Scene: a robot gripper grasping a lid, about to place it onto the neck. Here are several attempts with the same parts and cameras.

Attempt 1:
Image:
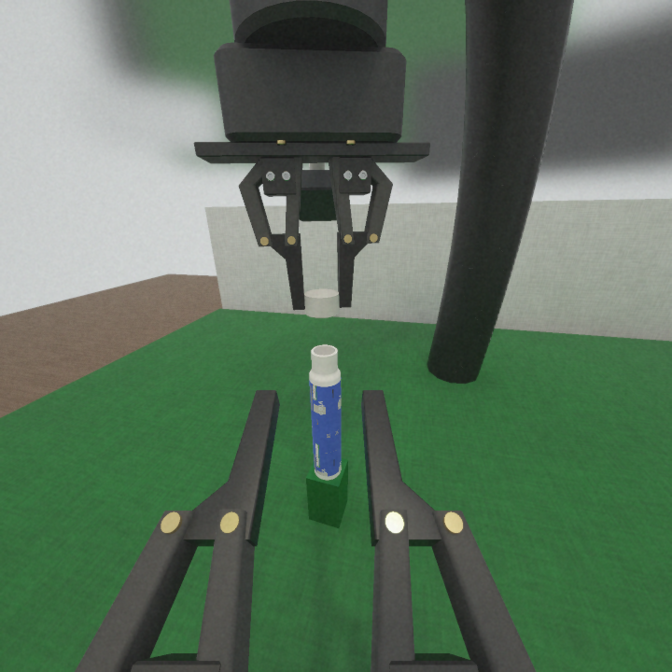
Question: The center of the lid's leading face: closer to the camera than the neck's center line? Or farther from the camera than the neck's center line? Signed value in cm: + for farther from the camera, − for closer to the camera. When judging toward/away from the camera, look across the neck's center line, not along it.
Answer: 1.18
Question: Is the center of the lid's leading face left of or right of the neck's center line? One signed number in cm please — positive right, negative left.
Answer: -0.05
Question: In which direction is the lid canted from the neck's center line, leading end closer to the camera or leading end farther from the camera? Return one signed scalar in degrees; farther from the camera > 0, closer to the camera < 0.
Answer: 0
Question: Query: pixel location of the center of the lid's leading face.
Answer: (322,312)
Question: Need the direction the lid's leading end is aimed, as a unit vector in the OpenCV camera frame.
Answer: [0.02, 0.92, 0.40]
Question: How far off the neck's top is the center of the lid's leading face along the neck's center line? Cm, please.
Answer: 2.17 cm

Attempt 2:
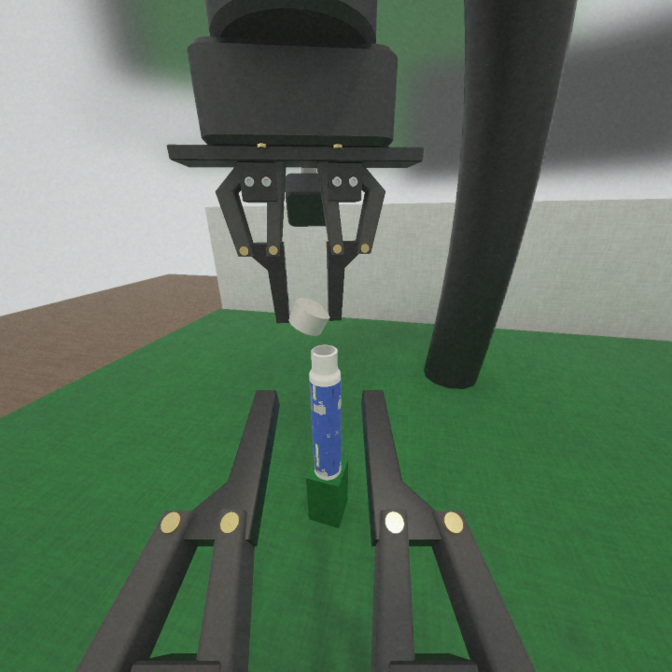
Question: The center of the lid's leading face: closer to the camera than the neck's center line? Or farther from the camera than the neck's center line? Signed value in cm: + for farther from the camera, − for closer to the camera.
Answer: -0.03
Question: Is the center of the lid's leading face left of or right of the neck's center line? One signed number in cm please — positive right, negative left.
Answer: -1.16
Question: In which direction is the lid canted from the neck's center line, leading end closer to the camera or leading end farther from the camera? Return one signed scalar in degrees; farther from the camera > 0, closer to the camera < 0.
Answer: 7
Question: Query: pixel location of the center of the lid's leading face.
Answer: (304,325)
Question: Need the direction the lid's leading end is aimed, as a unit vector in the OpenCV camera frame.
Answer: [-0.47, 0.78, 0.40]
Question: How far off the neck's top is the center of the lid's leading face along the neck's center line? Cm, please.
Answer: 1.80 cm

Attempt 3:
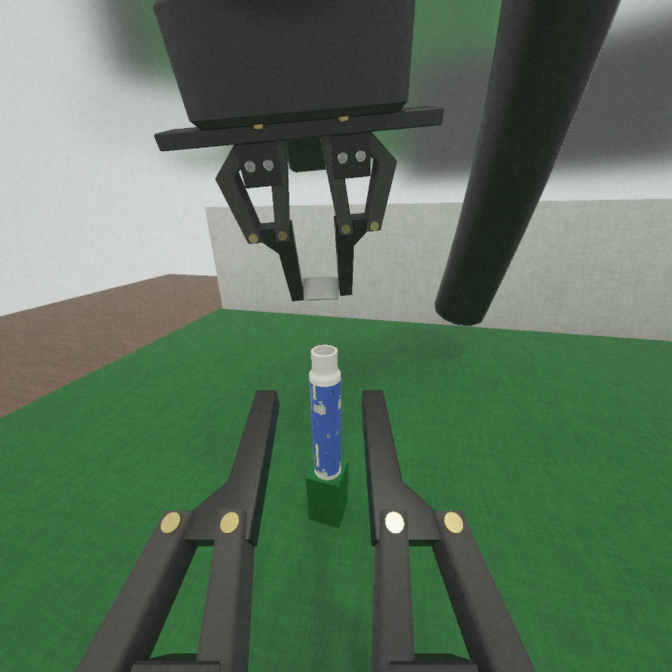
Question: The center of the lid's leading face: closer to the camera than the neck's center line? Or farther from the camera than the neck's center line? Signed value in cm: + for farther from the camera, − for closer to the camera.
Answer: 0.82
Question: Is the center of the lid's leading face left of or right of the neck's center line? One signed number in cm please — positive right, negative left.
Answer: -0.08
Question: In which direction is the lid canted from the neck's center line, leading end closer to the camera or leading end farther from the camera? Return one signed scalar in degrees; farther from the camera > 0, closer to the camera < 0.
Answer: -18
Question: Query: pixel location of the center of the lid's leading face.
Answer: (321,299)
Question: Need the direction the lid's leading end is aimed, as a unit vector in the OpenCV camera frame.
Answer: [0.02, 1.00, 0.10]
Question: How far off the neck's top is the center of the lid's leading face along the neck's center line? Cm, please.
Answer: 3.15 cm

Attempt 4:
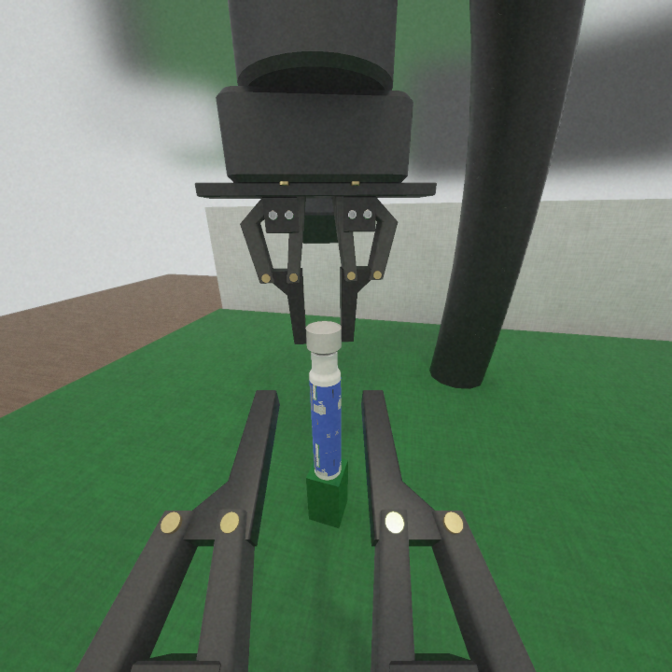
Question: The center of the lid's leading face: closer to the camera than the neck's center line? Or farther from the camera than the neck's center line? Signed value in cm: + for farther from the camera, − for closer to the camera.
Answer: 0.00
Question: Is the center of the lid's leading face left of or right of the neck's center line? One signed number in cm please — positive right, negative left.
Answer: 0.00
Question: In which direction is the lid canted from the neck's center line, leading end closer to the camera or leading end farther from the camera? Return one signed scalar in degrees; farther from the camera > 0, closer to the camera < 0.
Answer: 0
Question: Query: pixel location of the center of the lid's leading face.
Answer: (324,346)
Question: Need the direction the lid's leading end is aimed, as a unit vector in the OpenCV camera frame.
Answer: [0.01, 0.92, 0.40]
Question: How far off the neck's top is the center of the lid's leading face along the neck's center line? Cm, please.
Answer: 0.30 cm

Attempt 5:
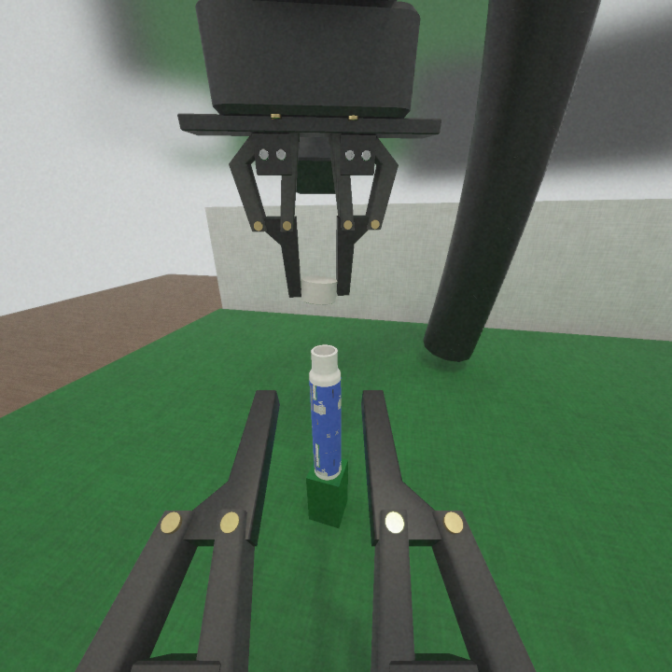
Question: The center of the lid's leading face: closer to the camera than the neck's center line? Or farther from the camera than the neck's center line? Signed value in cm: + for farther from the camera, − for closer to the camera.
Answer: 1.00
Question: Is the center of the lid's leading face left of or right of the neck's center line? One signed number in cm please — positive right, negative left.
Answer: -0.26
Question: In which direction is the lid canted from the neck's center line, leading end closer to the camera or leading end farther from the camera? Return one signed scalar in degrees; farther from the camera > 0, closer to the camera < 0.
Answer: 0
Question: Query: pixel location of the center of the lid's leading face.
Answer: (318,299)
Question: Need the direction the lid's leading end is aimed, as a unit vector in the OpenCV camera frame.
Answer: [-0.07, 0.92, 0.39]
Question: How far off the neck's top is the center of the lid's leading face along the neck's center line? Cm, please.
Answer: 3.09 cm

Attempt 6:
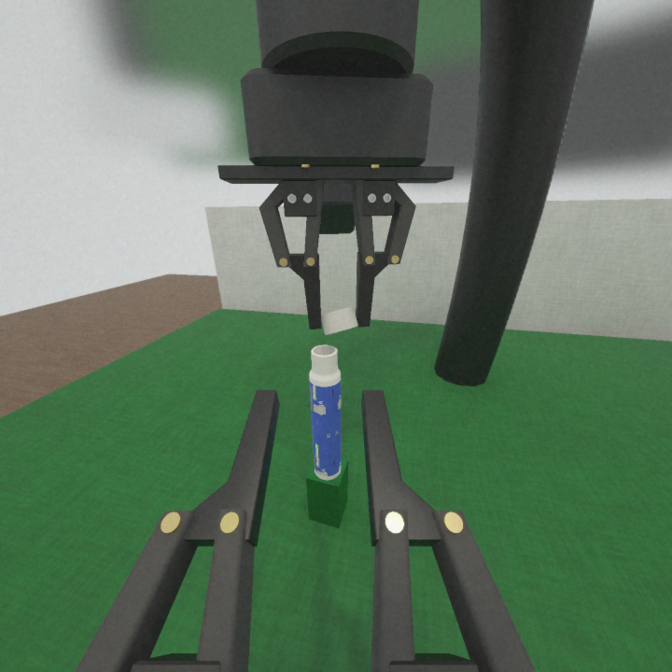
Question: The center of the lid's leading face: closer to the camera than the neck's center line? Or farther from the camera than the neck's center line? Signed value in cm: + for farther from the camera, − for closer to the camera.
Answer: 0.46
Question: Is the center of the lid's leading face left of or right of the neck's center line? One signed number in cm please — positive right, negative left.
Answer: 1.15
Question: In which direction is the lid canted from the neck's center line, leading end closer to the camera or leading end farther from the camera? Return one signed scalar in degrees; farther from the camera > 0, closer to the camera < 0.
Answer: -21
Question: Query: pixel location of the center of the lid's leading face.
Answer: (341,330)
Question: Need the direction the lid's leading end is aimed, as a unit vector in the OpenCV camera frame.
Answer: [0.27, 0.96, 0.04]
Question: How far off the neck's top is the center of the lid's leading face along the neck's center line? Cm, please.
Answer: 1.17 cm
